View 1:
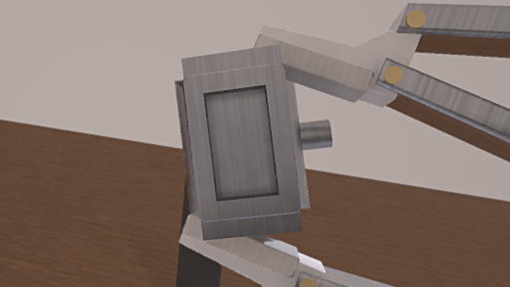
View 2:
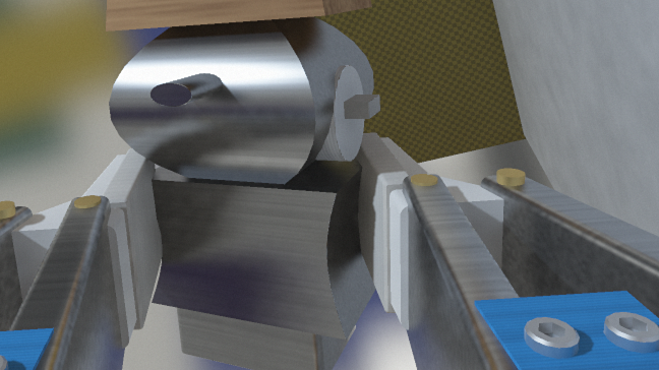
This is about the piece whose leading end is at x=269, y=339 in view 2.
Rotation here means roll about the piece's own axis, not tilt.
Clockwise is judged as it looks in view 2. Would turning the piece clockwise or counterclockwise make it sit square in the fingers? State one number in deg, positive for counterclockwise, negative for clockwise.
28

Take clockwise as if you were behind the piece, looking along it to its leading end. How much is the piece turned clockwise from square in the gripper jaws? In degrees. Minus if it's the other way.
28

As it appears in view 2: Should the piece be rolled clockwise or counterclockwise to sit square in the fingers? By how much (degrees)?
Counterclockwise, 28 degrees
